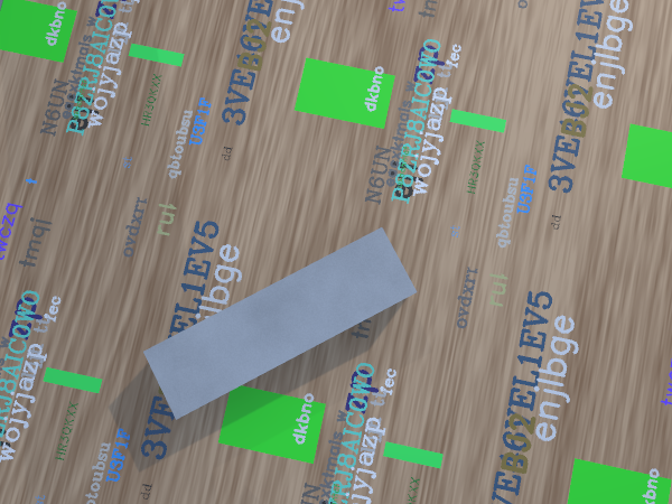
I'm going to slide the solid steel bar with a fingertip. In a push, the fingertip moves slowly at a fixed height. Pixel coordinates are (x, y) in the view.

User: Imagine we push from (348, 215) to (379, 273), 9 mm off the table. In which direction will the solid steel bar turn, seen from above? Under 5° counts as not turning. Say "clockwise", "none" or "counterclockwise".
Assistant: clockwise
